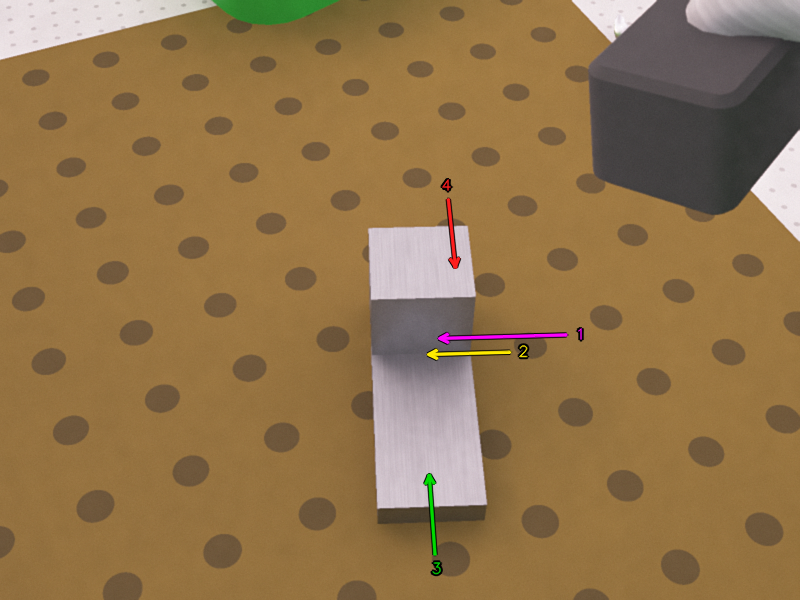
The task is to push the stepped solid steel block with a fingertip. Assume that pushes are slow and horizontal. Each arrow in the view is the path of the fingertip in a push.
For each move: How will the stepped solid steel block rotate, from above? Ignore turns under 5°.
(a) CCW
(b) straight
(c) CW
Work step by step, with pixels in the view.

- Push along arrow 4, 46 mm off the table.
Center of mass: (421, 341)
Path: (448, 199) to (455, 266)
Looking along the push, its line passes 15 mm left of the center of mass.
Pushing on the left turns it clockwise.
Answer: c
